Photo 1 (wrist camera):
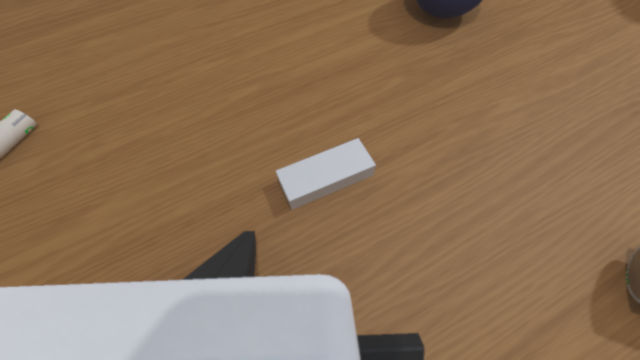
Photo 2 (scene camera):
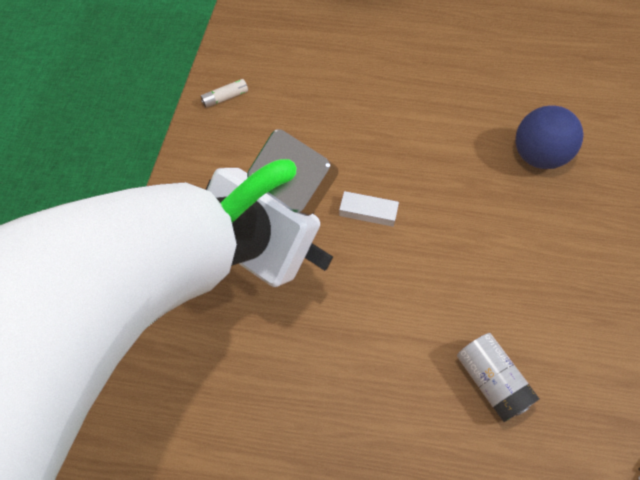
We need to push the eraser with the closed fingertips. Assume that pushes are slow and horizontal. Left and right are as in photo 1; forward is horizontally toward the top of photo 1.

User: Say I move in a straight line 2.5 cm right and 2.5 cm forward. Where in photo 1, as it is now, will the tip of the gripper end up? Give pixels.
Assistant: (299, 193)

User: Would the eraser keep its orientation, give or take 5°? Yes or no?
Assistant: Yes
